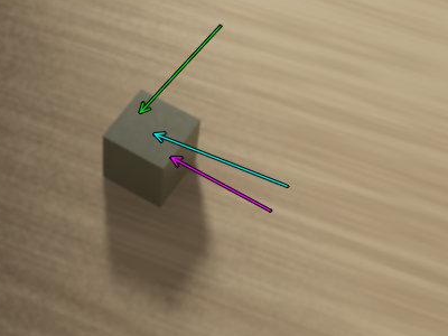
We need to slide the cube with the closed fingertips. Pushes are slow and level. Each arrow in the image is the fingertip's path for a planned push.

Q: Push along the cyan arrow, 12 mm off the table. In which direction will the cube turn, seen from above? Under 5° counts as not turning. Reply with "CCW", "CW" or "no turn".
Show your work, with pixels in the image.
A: The push goes from [287, 186] to [154, 134].
In the image, it goes mostly left.
The center of mass is at [150, 148].
The push's line passes above the center of mass.
Pushing left, above the center of mass, turns it counterclockwise.
Answer: CCW
